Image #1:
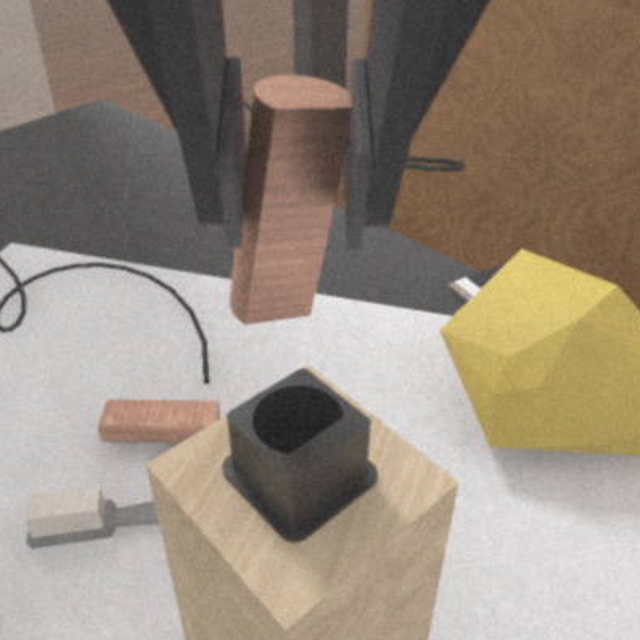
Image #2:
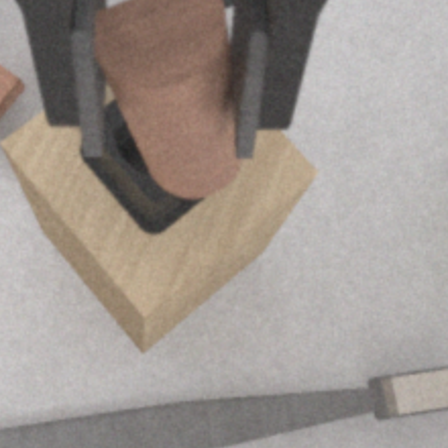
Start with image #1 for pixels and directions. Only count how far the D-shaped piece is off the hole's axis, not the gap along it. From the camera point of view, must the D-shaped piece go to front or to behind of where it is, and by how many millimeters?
To front, 10 mm
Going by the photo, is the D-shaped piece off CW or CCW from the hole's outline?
It's off 20° CW.
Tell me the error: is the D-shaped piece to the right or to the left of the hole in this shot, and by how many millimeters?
To the left, 4 millimeters
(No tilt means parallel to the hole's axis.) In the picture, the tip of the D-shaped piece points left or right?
left
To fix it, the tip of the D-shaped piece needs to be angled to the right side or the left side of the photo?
It needs to be angled to the right side.
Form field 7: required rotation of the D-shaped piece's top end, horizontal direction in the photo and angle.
Left, 9°
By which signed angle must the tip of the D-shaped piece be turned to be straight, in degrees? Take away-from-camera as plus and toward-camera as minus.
-2°
